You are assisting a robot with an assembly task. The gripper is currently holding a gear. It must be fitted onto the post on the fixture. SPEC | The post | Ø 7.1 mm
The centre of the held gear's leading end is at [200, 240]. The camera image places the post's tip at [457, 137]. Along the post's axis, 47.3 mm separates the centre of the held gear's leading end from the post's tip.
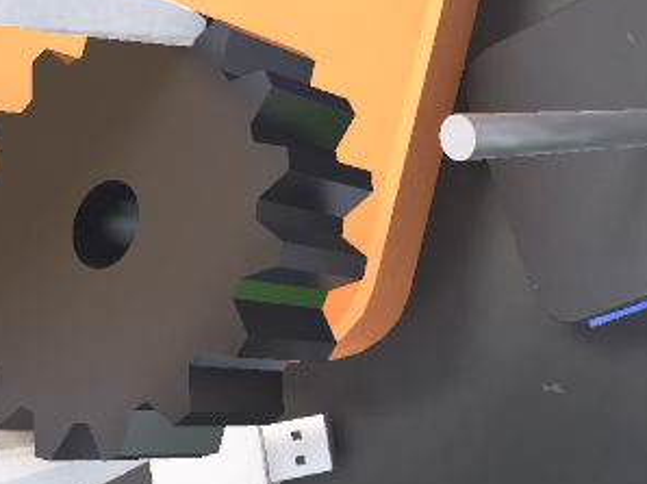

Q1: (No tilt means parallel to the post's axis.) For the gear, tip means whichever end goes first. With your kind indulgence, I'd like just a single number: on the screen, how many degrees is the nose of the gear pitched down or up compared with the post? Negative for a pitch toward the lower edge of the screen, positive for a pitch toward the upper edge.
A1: -16°

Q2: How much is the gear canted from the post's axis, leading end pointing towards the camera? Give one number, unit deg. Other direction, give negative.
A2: -5

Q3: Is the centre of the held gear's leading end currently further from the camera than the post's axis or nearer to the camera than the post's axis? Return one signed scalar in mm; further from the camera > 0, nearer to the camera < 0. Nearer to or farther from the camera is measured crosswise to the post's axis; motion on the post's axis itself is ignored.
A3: -8.5

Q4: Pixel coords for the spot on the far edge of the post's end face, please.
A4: [440, 139]

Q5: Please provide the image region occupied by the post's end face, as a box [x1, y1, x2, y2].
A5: [439, 114, 475, 160]

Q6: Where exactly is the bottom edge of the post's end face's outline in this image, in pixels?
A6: [460, 160]

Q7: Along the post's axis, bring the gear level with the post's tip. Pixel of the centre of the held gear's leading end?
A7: [509, 200]
